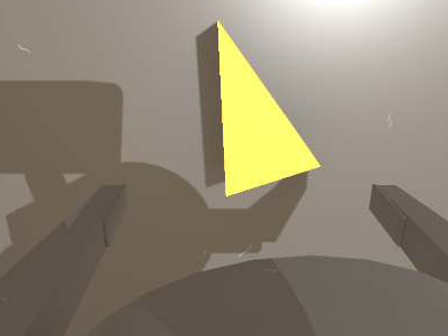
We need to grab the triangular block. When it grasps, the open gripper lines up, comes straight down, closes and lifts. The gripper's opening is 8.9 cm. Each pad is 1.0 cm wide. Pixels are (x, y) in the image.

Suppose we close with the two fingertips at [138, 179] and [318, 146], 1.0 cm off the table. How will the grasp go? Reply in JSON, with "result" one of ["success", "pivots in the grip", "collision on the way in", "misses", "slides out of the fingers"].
{"result": "success"}
